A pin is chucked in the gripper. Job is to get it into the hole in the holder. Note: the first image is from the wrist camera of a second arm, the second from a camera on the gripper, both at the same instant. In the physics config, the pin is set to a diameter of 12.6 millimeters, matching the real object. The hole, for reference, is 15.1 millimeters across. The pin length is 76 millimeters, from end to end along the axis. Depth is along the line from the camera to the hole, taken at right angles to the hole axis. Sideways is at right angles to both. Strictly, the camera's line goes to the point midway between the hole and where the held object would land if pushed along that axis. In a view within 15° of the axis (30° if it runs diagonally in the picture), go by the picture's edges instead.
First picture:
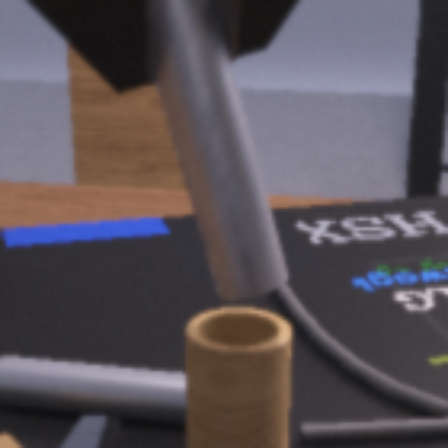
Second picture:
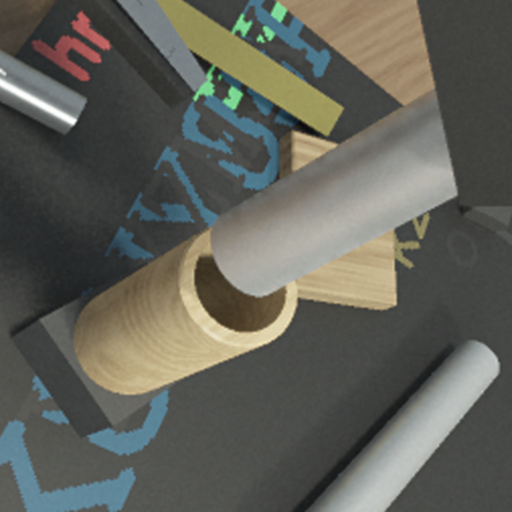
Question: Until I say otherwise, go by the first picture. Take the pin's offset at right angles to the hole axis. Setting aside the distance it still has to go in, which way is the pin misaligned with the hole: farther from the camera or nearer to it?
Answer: Nearer

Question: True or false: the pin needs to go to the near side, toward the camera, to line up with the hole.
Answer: False

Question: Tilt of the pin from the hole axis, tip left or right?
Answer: Right

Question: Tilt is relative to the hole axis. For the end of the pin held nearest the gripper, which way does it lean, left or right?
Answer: left

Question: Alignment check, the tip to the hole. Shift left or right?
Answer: Left

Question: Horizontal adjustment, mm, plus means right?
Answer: -3 mm

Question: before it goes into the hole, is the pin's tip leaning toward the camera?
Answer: yes

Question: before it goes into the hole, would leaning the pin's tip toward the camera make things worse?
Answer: yes
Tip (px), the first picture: (253, 285)
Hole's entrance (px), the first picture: (238, 328)
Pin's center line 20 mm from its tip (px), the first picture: (222, 175)
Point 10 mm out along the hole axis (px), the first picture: (238, 277)
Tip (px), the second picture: (247, 253)
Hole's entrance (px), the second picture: (242, 283)
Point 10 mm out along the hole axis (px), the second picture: (277, 265)
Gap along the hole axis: 10 mm
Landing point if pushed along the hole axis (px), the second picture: (211, 273)
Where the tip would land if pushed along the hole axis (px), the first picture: (252, 339)

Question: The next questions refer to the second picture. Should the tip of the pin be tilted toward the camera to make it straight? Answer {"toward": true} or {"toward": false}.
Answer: {"toward": false}

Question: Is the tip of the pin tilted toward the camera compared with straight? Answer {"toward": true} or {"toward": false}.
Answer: {"toward": true}
